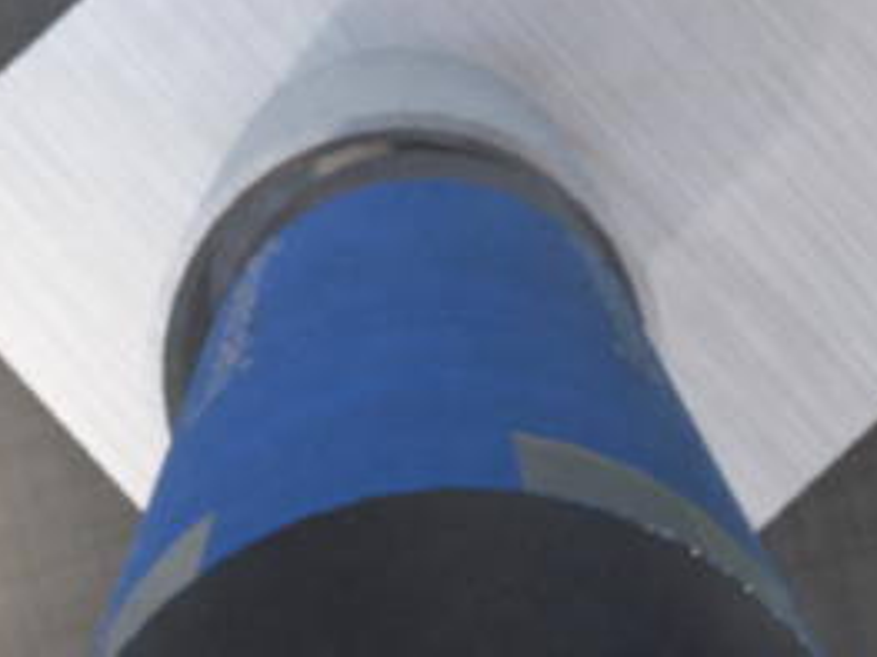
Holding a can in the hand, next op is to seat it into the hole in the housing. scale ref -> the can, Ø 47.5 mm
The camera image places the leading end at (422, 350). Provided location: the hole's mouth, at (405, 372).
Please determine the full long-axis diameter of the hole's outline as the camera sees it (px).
456 px

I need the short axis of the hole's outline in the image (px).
450 px

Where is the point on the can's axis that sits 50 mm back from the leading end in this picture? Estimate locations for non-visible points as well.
(442, 627)

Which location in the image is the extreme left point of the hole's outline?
(179, 387)

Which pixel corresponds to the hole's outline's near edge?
(391, 145)

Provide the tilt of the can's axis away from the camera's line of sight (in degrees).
22.4 deg

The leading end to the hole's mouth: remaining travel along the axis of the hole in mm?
2.1 mm

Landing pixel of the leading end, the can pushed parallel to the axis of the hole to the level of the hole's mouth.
(421, 343)

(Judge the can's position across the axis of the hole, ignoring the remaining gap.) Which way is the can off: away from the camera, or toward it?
toward

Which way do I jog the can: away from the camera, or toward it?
away

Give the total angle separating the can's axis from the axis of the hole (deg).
0.5 deg
